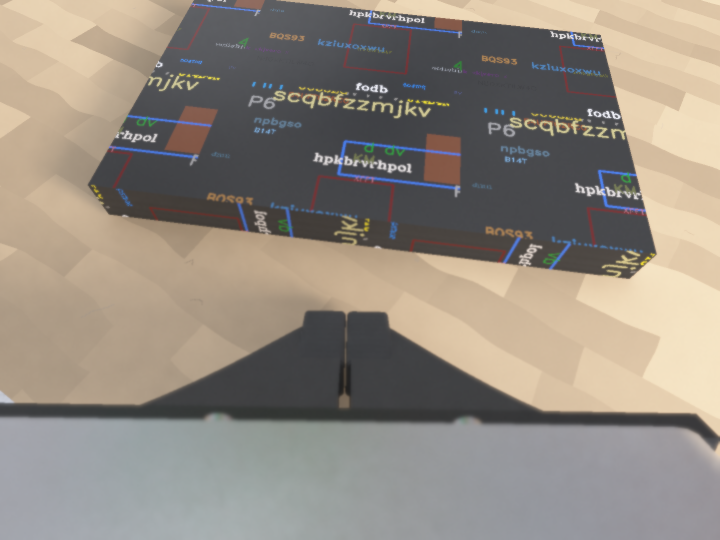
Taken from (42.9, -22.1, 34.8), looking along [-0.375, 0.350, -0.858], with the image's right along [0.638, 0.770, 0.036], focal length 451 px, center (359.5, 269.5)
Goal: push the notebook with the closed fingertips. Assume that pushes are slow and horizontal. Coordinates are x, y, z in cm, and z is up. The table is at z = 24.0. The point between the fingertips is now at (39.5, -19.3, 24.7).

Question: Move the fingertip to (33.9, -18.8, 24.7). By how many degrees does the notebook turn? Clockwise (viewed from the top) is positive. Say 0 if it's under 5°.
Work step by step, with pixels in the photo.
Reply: The push goes from (346, 326) to (237, 180).
In the photo, it goes mostly up.
The center of mass is at (382, 114).
The push's line passes left of the center of mass.
Pushing up, left of the center of mass, turns it clockwise.
Answer: 11
